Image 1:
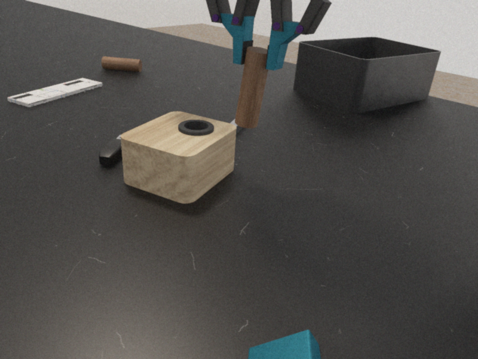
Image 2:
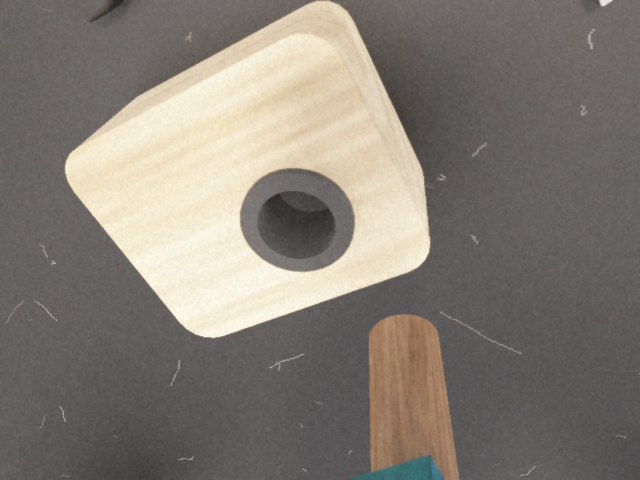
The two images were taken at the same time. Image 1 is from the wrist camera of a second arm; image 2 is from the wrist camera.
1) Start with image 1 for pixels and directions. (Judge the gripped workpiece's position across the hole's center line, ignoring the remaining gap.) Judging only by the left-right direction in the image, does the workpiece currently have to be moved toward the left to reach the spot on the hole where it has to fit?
Yes
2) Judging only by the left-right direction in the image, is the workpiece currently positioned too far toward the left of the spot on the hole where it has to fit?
No
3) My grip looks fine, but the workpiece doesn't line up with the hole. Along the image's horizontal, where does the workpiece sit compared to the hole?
To the right of it.
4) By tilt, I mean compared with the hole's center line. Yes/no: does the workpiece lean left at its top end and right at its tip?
no
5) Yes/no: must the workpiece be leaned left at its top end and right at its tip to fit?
yes
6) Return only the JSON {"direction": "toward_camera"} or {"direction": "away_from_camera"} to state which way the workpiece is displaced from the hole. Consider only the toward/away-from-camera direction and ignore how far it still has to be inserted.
{"direction": "toward_camera"}
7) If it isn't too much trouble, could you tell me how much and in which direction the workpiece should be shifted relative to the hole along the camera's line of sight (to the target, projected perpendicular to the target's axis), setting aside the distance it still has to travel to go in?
7 mm away from the camera
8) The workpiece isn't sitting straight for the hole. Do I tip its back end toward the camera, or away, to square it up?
Away
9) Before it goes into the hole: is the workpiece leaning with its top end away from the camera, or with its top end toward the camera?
toward
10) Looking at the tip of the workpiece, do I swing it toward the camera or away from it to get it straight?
Toward
